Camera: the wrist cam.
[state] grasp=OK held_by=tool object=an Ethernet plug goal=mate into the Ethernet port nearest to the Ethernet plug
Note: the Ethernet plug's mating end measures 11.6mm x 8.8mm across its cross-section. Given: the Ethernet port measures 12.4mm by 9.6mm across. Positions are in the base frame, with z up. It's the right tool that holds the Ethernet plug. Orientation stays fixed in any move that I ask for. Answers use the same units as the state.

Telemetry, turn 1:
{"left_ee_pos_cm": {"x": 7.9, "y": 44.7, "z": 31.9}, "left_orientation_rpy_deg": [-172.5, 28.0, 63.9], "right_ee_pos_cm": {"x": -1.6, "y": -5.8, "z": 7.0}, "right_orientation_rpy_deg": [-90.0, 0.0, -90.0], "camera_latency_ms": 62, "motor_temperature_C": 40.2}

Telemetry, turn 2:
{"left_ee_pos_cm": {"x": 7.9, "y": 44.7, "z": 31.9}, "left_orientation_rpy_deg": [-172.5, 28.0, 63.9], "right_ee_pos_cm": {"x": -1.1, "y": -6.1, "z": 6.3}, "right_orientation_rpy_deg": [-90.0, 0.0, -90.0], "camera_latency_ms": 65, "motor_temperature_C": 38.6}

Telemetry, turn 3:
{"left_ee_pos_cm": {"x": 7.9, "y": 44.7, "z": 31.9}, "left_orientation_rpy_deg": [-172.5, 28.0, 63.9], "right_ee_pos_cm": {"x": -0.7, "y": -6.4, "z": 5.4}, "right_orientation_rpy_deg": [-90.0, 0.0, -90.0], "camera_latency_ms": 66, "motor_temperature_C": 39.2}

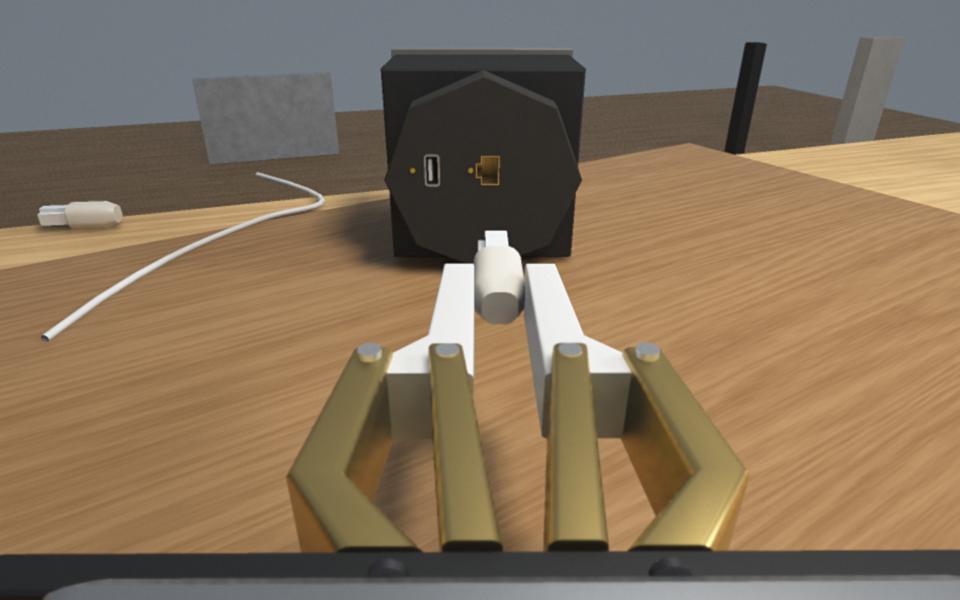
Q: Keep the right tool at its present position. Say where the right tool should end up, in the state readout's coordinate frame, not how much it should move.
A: {"x": -0.7, "y": -6.4, "z": 5.4}
